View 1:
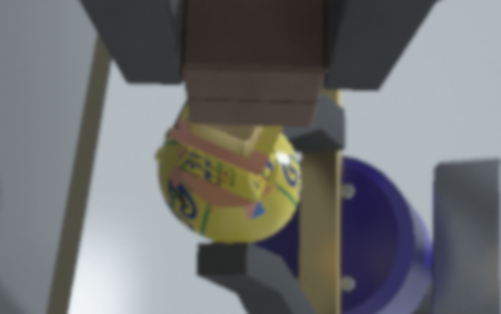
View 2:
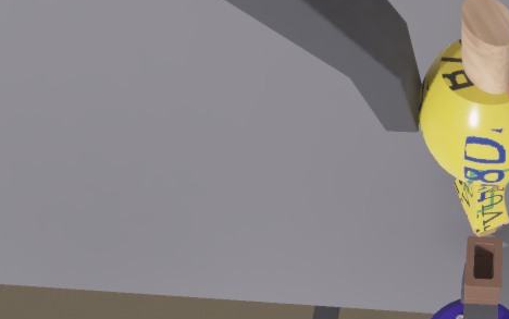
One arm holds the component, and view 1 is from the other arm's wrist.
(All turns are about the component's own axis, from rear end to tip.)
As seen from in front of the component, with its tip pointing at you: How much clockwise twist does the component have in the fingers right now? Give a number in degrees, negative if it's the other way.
23

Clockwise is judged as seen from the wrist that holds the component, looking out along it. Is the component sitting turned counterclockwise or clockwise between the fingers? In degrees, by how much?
counterclockwise, 23 degrees
